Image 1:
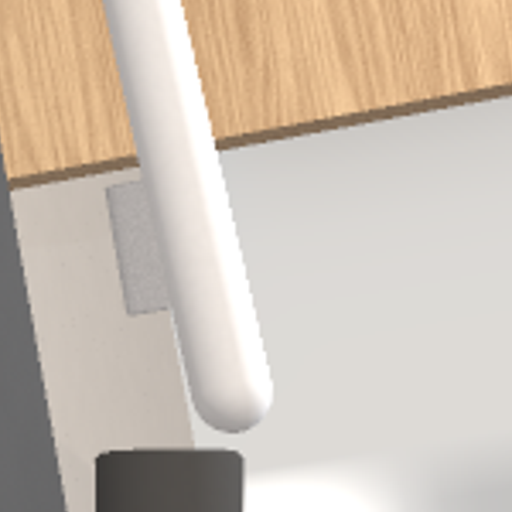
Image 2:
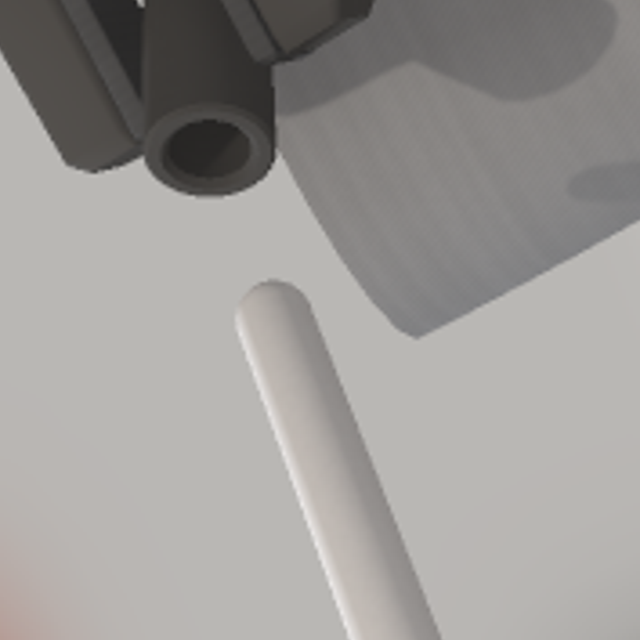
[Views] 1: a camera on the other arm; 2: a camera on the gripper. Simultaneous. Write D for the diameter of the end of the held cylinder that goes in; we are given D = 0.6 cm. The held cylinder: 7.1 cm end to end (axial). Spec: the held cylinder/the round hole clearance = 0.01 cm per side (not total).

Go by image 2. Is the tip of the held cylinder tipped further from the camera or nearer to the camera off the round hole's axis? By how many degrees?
1° further
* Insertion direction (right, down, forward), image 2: [-0.09, -0.74, 0.67]
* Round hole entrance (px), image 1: [168, 452]
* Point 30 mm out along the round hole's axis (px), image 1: [161, 23]
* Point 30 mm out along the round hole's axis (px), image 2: [216, 472]
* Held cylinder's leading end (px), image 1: [240, 430]
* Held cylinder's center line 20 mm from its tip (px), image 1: [182, 177]
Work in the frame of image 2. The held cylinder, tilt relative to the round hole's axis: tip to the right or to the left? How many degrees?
14° left
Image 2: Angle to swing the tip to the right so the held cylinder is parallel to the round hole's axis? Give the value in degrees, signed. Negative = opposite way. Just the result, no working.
14
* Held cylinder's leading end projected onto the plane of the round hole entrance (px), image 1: [241, 462]
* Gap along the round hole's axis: 2 mm
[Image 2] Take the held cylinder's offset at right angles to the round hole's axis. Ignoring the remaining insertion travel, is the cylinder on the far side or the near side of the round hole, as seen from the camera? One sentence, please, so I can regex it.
It is on the far side.
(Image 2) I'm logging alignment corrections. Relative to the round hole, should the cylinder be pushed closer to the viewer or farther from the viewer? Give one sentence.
It should be pushed closer to the viewer.
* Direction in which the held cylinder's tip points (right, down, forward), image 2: [-0.32, -0.70, 0.64]
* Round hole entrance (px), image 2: [210, 154]
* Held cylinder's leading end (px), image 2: [264, 292]
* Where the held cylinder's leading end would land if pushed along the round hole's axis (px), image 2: [263, 270]
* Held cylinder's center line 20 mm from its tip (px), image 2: [337, 484]
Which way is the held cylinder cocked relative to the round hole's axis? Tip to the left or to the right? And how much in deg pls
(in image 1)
11° right
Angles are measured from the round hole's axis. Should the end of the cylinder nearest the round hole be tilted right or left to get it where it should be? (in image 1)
left
